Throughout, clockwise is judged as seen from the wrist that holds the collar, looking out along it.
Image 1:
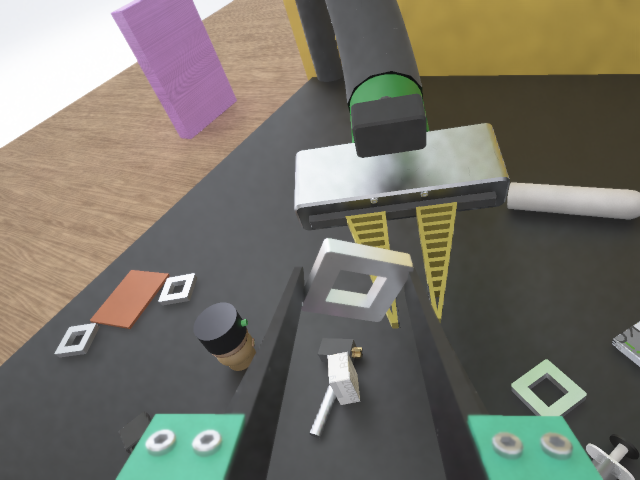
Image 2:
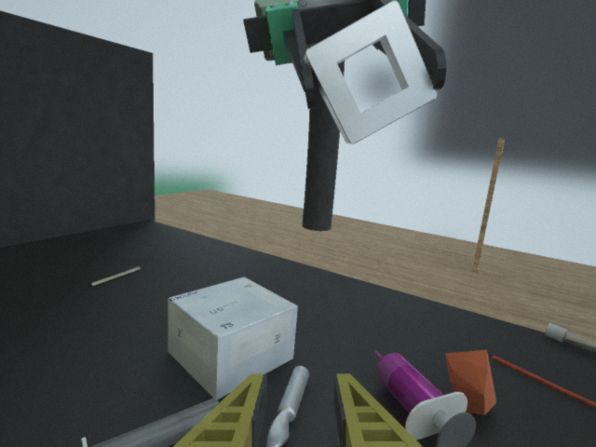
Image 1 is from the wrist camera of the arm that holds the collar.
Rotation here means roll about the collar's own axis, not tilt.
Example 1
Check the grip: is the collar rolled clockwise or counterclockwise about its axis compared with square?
Clockwise
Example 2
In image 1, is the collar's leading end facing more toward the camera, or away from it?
Away
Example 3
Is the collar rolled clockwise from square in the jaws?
Yes
